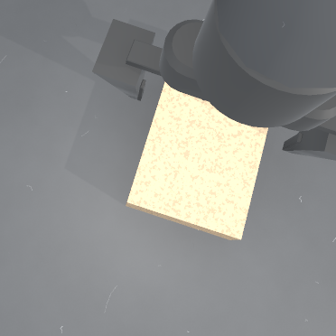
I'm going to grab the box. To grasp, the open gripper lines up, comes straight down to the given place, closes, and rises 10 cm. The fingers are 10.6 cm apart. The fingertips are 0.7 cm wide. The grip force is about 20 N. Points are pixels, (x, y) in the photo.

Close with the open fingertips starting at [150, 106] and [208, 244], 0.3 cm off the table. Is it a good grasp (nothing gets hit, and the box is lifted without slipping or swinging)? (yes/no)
no
